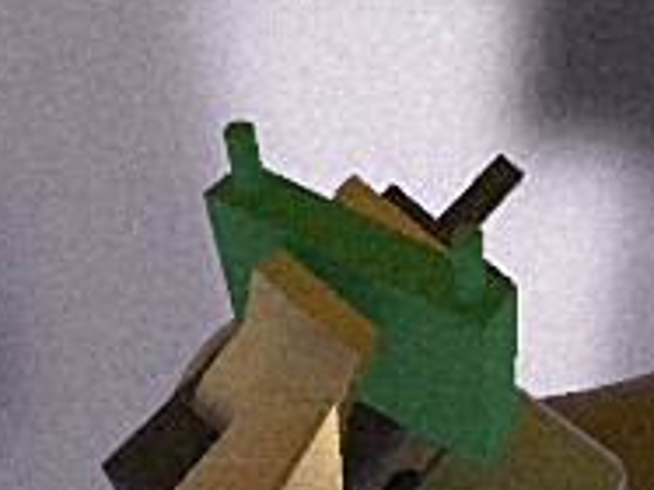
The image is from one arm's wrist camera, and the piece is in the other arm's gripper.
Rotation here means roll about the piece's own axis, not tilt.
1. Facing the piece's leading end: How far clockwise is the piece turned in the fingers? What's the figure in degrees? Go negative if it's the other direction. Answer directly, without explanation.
-6
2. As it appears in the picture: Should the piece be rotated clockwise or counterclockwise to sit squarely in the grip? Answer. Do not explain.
Clockwise
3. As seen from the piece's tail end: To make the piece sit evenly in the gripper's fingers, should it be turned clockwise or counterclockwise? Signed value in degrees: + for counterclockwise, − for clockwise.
6
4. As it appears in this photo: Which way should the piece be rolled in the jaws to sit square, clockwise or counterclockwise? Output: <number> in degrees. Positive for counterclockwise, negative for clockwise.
-6
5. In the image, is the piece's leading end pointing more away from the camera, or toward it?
Toward
